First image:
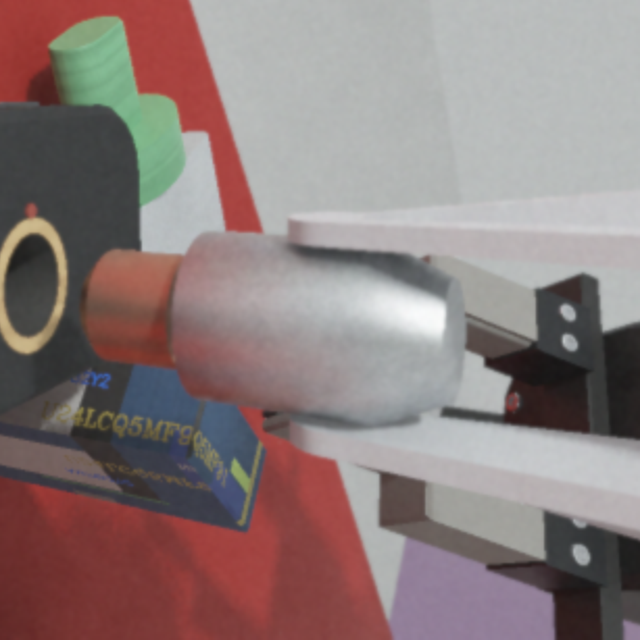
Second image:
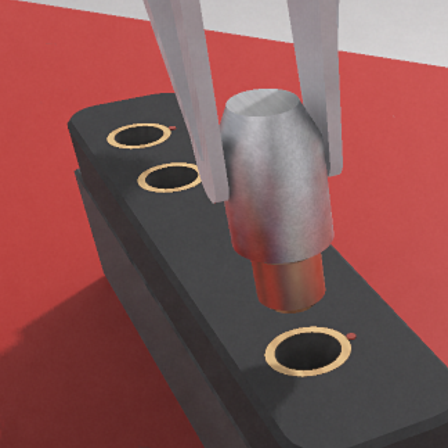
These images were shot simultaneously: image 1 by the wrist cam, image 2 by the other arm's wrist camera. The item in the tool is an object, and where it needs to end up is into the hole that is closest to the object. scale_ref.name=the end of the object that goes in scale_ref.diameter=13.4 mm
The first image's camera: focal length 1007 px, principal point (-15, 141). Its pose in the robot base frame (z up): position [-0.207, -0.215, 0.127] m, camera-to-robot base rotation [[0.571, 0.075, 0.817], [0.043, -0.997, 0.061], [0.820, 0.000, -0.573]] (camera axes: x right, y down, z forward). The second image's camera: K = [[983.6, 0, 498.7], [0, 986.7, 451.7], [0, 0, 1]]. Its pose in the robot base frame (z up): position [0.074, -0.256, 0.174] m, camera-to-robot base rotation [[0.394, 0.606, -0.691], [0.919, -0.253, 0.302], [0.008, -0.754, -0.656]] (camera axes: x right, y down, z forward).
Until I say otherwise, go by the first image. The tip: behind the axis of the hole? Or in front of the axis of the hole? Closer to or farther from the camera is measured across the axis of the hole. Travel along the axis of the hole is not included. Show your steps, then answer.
The first image: tip at (98, 303), hole at (32, 285)
The second image: tip at (292, 300), hole at (308, 350)
Let g be the gap along the axis, d the offset away from the first image's camera, and s the offset downward in the first image
s ≈ 1.4 mm
In the first image it looks 8.3 mm out along the axis: 0.85 g + 0.53 d = 8.3
In the second image it looks 10.2 mm out along the axis: 0.82 g - 0.57 d - 0.05 s = 10.2
Solving: g = 11.1 mm, d = -2.1 mm
Final answer: in front

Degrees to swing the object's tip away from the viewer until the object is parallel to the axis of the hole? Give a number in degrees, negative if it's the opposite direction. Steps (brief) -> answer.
Tip at (98, 303)
30 mm back along its center line: (350, 329)
If it were straight, that would be at (350, 329)
The difference has a component of 0.0 px toward the viewer
At about 2.59 px/mm, that's 0.0 / 2.59 = 0.0 mm
Its tail end leans asin(0.0 / 30) = 0° that way
Final answer: 0
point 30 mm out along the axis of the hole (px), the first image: (255, 306)
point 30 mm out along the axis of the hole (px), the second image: (289, 218)
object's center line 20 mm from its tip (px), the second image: (278, 208)
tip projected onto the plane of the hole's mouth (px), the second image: (299, 346)
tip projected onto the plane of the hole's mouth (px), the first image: (22, 295)
